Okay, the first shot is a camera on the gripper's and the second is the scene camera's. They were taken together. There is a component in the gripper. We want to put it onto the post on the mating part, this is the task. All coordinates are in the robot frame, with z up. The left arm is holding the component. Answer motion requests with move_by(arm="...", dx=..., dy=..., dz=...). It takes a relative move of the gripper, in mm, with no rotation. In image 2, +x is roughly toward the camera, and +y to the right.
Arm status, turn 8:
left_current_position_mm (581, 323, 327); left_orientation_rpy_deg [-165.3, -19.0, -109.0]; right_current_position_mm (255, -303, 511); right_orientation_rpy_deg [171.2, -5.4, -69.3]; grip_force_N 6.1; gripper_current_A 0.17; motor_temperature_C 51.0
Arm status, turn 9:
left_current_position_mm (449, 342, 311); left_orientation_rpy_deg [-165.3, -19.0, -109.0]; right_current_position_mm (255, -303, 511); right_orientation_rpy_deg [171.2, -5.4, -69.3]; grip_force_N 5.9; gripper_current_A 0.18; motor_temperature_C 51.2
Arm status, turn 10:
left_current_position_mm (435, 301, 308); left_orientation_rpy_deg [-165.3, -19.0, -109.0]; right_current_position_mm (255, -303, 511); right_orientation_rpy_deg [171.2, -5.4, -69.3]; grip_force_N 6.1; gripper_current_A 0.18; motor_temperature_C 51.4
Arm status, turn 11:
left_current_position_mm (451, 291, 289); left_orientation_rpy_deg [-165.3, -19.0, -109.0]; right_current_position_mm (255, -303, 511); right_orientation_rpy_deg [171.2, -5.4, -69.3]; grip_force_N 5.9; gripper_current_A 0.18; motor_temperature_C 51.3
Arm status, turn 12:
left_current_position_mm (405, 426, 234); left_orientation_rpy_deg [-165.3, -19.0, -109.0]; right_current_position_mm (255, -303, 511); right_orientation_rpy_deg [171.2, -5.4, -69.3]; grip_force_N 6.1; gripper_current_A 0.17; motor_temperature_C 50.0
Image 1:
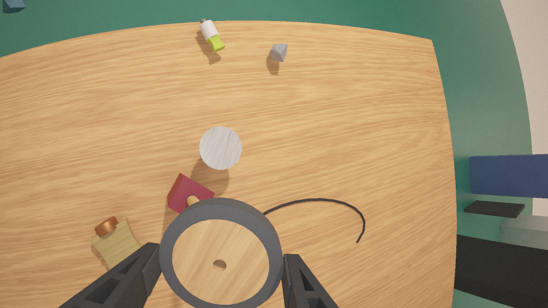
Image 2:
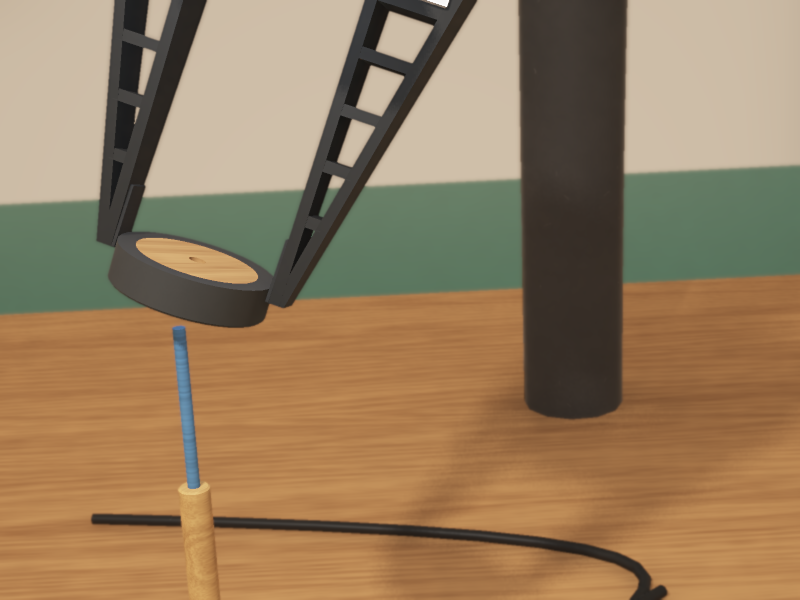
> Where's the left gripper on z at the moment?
234 mm
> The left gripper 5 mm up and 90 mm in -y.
move_by(arm="left", dx=0, dy=-90, dz=5)
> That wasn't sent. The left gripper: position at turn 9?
(449, 342, 311)
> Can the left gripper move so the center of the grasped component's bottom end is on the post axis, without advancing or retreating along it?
move_by(arm="left", dx=1, dy=-3, dz=0)
